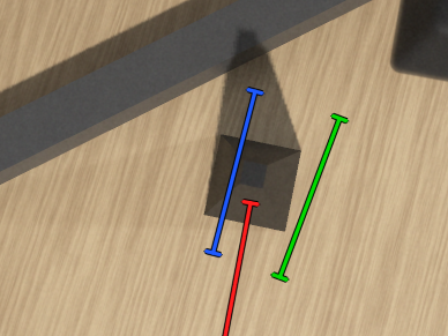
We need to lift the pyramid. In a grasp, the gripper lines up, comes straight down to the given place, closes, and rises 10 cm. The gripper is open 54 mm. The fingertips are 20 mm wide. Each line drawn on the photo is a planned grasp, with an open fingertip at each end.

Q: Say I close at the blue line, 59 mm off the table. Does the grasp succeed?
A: Yes.
